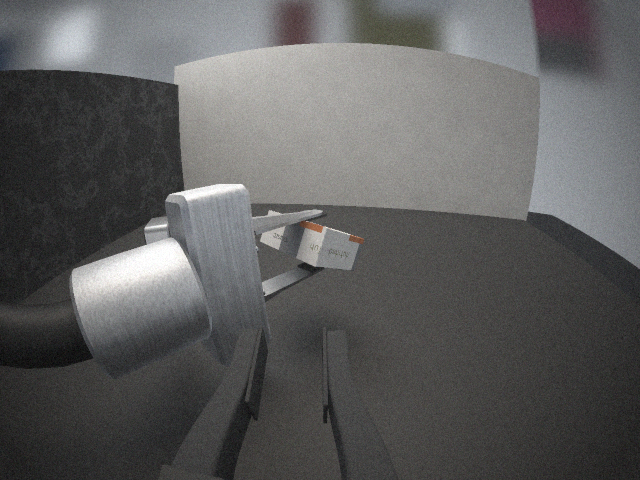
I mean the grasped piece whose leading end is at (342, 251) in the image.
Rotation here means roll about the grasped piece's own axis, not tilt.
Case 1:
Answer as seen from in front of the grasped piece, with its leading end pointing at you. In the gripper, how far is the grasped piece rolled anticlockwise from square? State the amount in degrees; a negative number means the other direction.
-24
